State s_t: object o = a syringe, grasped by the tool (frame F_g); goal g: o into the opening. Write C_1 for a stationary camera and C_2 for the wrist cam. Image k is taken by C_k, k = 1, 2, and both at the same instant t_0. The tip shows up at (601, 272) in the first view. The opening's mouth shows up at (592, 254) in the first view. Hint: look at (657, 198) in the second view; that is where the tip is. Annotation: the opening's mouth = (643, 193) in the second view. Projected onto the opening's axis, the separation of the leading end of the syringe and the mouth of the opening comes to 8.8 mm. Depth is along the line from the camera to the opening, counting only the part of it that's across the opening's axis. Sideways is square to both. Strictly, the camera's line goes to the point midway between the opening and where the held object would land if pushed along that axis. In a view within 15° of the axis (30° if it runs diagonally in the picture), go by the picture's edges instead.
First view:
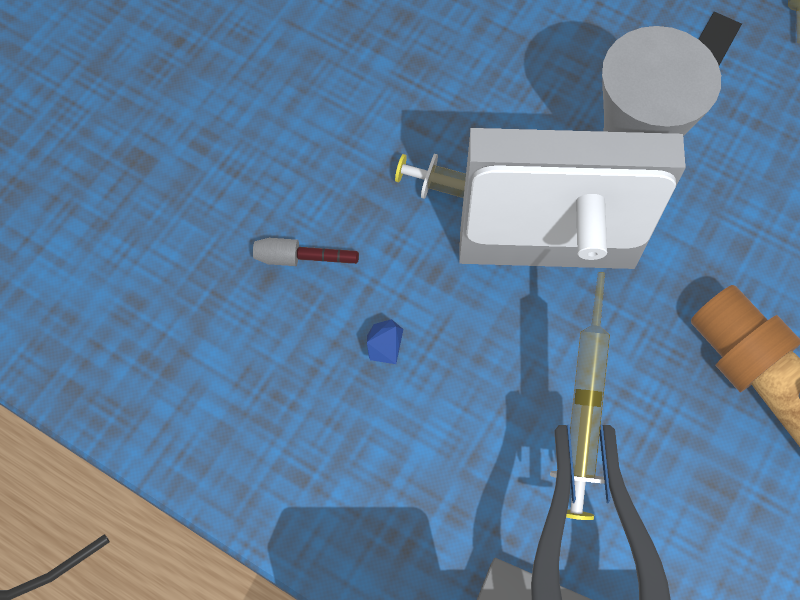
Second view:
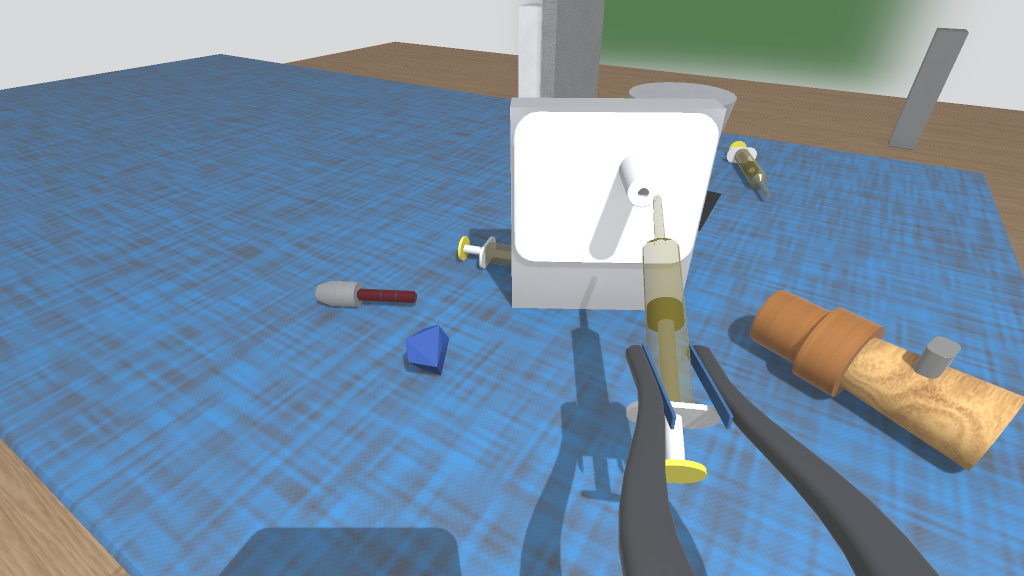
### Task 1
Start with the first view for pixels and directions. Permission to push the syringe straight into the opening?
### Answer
Not yet. Tilt the syringe's rear end 8 degrees right and 18 degrees to the near side, pivoting on its tip. Move the syringe 3.4 mm left and 1.3 mm to the far side. Then guide it straight in.
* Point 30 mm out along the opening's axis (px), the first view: (594, 322)
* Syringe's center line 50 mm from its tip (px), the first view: (588, 395)
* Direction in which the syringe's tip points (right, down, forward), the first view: [0.11, -0.99, 0.04]
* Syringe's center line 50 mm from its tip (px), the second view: (665, 312)
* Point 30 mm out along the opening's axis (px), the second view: (659, 230)
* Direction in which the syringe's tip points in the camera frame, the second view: [0.11, -0.81, 0.57]
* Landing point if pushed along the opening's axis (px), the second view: (652, 188)
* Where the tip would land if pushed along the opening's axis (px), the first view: (600, 252)
